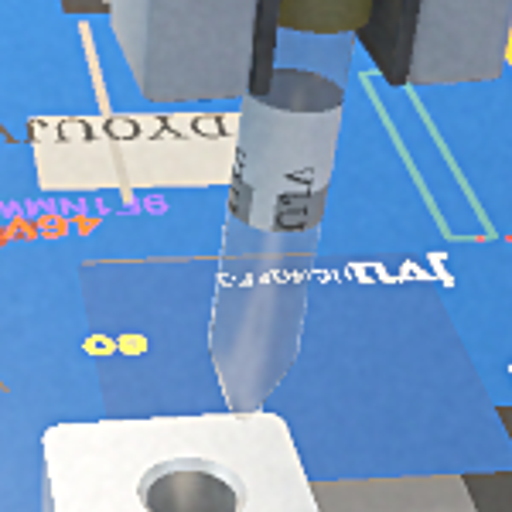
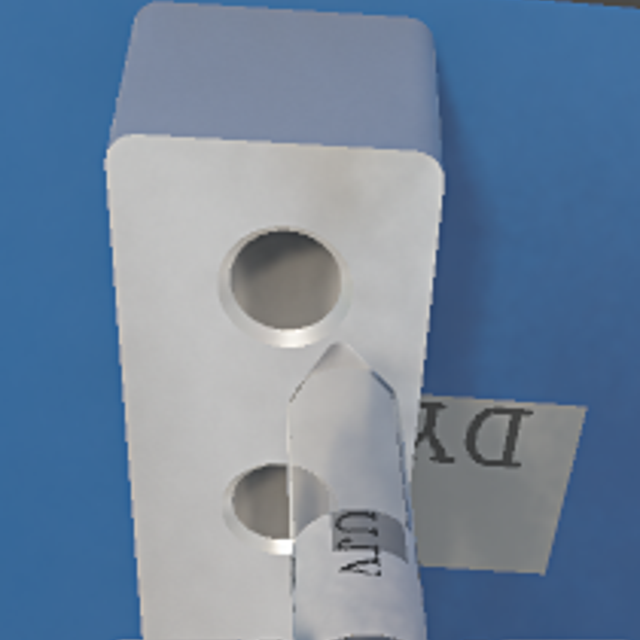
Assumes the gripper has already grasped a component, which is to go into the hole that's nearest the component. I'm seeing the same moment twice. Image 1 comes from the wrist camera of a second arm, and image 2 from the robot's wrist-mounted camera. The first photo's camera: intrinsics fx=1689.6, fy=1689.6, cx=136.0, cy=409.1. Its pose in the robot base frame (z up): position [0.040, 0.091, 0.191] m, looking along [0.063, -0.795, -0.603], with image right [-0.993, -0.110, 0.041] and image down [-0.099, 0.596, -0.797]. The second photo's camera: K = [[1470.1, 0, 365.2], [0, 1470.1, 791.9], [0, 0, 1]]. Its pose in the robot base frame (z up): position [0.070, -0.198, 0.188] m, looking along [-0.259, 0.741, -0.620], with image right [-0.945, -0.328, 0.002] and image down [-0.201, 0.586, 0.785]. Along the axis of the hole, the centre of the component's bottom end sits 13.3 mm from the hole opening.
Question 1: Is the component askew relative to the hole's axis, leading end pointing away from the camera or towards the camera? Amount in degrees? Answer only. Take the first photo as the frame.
Towards, 1°
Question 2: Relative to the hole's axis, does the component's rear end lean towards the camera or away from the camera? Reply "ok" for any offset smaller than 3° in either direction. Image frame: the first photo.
ok
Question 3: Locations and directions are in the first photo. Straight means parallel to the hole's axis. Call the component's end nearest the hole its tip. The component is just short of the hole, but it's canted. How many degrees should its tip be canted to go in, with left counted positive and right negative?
-3°
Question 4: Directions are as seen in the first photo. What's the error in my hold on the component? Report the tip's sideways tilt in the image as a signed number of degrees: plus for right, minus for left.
-3°
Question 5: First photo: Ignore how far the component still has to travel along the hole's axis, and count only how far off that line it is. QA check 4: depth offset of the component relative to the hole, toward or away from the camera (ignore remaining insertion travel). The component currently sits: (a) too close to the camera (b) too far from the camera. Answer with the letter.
b
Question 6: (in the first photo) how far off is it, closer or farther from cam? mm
farther, 2.2 mm
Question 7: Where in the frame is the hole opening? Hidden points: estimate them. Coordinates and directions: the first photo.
[192, 491]
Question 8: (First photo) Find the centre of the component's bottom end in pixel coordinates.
[241, 414]
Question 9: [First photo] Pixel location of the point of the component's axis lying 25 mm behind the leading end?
[266, 265]
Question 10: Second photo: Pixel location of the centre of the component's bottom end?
[339, 354]
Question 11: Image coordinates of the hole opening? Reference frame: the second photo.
[285, 288]
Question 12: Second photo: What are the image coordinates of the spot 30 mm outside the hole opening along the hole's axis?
[276, 449]
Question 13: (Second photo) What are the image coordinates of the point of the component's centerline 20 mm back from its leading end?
[347, 467]
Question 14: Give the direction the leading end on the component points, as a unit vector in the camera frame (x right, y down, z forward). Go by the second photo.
[-0.06, -0.78, 0.62]
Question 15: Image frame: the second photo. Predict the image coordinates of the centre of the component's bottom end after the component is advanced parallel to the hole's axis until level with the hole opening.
[340, 287]
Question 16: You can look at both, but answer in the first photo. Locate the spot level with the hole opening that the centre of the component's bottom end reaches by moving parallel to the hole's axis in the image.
[234, 486]
